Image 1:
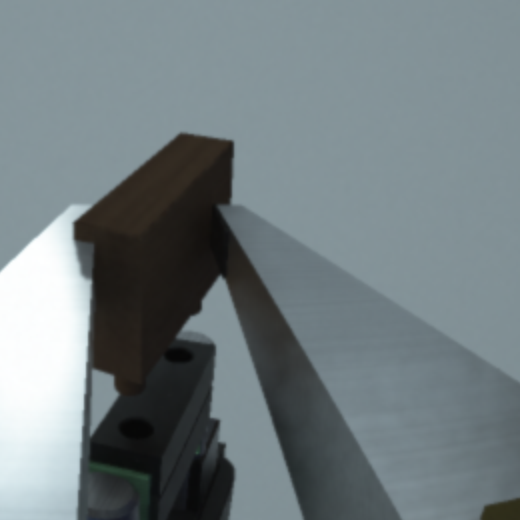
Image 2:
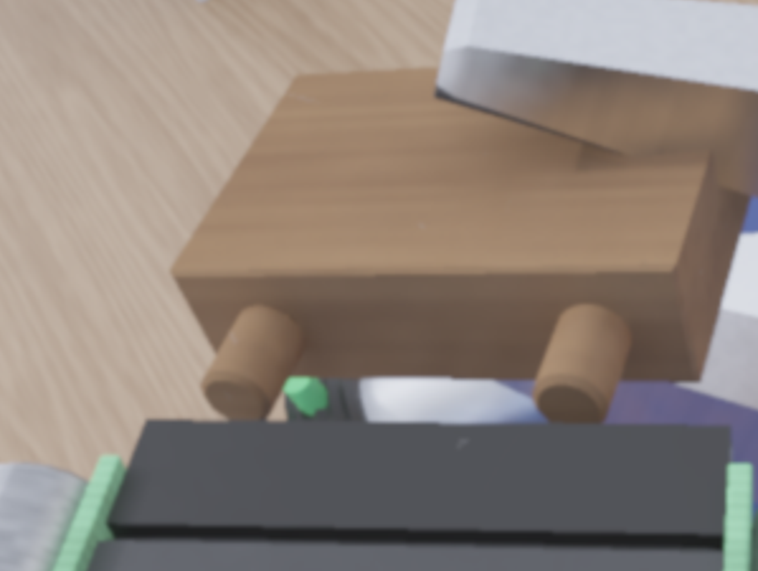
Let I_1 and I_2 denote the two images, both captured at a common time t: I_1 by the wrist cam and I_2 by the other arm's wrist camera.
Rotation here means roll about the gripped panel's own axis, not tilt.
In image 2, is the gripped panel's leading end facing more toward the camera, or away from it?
toward
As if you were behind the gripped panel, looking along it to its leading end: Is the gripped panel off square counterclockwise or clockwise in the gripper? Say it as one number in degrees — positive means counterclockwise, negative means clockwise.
-28
